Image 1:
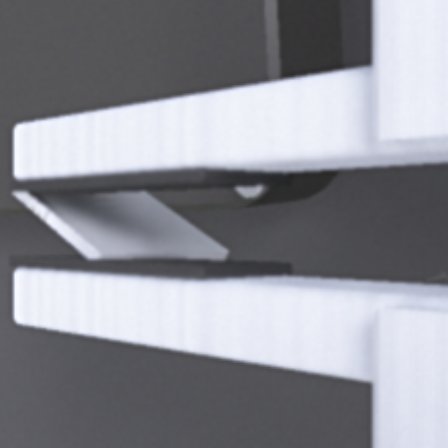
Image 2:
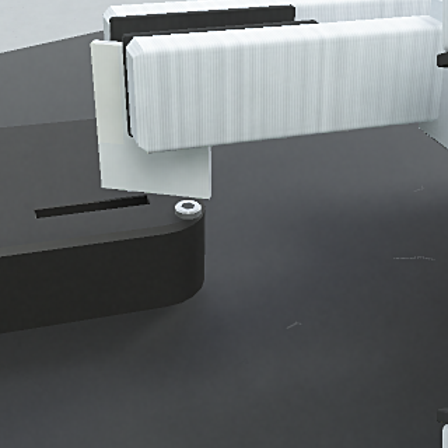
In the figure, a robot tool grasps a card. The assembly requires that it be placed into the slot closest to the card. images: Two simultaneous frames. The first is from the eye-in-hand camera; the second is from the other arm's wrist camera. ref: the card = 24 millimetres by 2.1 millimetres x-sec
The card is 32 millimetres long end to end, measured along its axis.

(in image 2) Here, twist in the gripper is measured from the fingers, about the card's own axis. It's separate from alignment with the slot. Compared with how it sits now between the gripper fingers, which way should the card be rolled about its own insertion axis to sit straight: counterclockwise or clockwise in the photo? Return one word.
counterclockwise
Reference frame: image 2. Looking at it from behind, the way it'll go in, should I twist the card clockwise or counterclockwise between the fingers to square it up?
counterclockwise
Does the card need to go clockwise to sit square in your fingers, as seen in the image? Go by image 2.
No
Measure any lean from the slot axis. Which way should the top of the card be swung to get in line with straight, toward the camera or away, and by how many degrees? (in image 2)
Toward the camera, 5.0°
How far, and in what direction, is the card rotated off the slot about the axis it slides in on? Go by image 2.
31.2 degrees clockwise
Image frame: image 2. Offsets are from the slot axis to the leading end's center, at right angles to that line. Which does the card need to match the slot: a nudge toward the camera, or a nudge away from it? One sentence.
It needs a nudge away from the camera.
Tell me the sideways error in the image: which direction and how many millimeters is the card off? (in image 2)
Right, 14.0 mm
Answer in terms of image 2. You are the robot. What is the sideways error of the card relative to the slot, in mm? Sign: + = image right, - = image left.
+14.0 mm
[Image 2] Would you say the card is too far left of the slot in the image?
No
